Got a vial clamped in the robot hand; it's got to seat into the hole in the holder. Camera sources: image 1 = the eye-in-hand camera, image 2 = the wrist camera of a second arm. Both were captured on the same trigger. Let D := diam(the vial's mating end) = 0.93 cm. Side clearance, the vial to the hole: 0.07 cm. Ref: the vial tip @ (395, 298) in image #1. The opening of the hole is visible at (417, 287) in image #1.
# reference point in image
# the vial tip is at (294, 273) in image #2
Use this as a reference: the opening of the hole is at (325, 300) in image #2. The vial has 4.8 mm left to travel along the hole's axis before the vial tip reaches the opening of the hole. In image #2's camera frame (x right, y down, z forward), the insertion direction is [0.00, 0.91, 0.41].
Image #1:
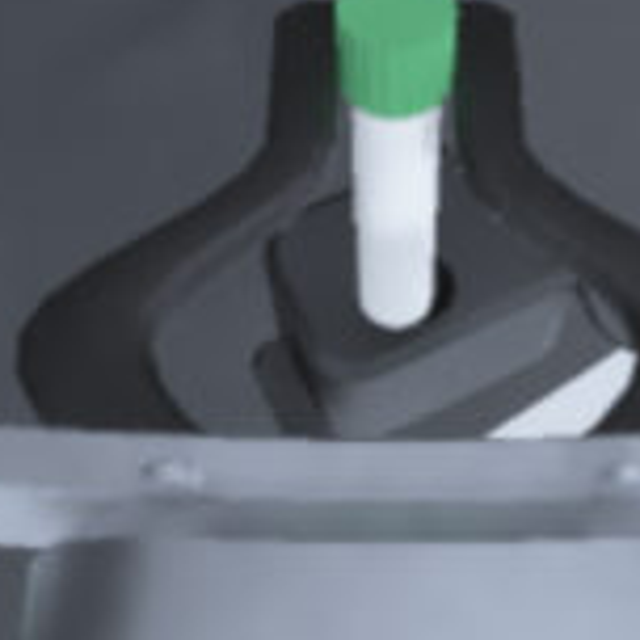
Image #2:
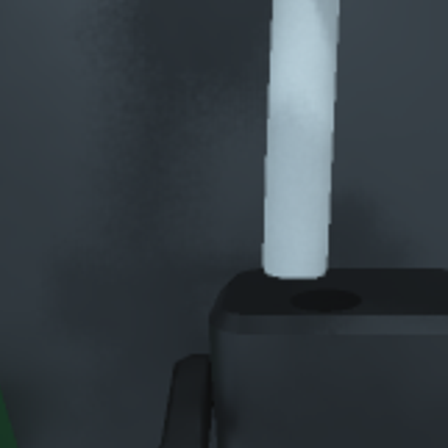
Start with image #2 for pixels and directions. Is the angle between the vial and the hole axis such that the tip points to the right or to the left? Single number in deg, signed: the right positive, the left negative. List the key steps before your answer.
Tip at (294, 273)
30 mm back along its center line: (303, 65)
If it were straight, that would be at (291, 65)
The difference has a component of 11.6 px to the right
At about 7.26 px/mm, that's 11.6 / 7.26 = 1.6 mm
Its rear end leans asin(1.6 / 30) = 3° that way, so its tip points to the left
So: -3
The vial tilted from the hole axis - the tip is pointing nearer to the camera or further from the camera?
Nearer
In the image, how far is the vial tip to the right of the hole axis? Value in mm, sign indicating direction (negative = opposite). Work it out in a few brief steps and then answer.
Tip at (294, 273), hole at (325, 300)
Gap along the axis ≈ 4.8 mm
Pushed straight in, it lands at (295, 304)
Its miss has a component of 30.3 px to the left
Scale that way ≈ 6.79 px/mm
Offset = 30.3 / 6.79 = 4.5 mm
So: -4.5
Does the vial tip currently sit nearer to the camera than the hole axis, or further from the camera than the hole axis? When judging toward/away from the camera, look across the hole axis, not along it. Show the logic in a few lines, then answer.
Image #2: tip at (294, 273), hole at (325, 300)
Image #1: tip at (395, 298), hole at (417, 287)
Let g be the gap along the axis, d the offset away from image #2's camera, and s the offset to the right in image #2
s ≈ -4.5 mm
In image #2 it looks 4.0 mm out along the axis: 0.95 g + 0.32 d + 0.01 s = 4.0
In image #1 it looks -1.7 mm out along the axis: 0.37 g + 0.77 d + 0.52 s = -1.7
Solving: g = 4.7 mm, d = -1.4 mm
So: Nearer
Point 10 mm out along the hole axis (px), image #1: (419, 258)
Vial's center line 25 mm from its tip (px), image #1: (395, 195)
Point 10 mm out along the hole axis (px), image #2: (325, 235)
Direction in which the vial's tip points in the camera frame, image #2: [-0.05, 0.95, 0.30]
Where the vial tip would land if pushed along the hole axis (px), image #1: (394, 311)
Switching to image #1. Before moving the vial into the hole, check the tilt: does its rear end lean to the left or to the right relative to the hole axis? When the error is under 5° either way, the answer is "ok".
ok
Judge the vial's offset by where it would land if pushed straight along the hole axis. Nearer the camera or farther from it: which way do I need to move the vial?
Farther from it.
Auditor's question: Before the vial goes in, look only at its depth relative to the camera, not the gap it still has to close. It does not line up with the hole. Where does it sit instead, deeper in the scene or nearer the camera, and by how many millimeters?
Nearer the camera, 3.7 mm
